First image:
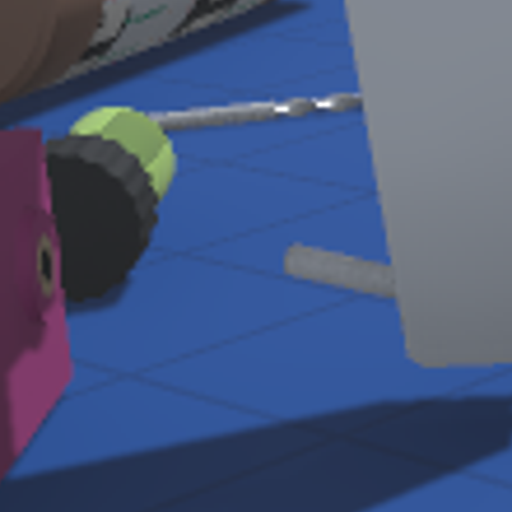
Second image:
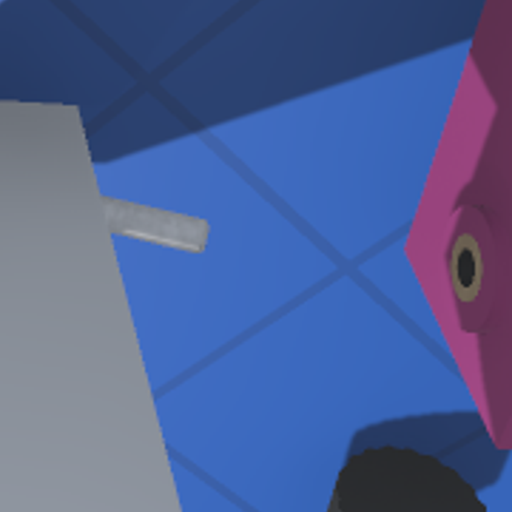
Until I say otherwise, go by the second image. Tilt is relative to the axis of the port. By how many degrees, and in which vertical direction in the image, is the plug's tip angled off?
10.3° down
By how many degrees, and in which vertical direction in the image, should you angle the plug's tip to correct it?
10.3° up
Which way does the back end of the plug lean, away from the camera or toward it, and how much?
Away from the camera, 12.9 degrees.
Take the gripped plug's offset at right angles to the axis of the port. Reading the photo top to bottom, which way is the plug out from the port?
Toward the top
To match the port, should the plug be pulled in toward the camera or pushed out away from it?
Pushed out
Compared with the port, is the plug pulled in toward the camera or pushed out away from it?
Pulled in
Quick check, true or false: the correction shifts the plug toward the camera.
False
